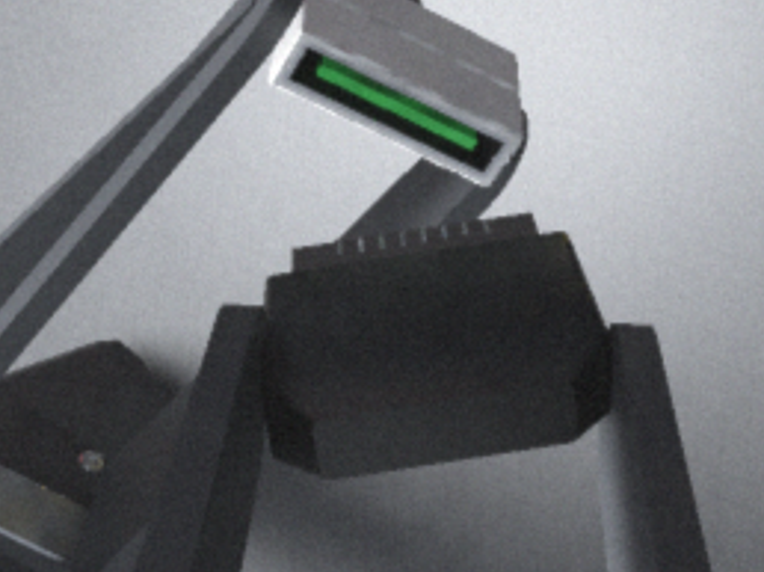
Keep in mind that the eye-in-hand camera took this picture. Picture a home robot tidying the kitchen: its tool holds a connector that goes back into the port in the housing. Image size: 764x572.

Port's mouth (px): (397, 111)
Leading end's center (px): (414, 248)
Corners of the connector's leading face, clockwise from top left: (291, 247), (531, 210), (535, 250), (298, 286)
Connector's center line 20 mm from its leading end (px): (429, 332)
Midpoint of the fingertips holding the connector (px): (434, 355)
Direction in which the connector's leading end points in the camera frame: [-0.07, -0.34, 0.94]
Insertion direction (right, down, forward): [0.03, -0.52, 0.86]
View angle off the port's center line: 33 deg

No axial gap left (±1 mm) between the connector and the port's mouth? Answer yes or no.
No
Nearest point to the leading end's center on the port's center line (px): (392, 204)
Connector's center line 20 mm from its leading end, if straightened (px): (411, 361)
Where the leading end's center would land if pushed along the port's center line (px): (417, 153)

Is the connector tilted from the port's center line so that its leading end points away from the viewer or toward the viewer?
Away

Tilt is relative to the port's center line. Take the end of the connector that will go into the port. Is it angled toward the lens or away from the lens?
Away from the lens

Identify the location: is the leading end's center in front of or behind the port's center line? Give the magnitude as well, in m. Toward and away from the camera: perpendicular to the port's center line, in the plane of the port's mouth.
Behind, 0.0067 m

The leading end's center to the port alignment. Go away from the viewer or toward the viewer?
Toward

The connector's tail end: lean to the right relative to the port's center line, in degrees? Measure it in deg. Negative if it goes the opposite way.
+5

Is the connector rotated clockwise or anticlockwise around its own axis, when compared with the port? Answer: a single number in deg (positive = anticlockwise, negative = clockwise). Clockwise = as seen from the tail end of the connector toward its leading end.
+37

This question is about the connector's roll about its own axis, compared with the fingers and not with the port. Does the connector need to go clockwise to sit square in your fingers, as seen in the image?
Yes
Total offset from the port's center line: 0.0073 m
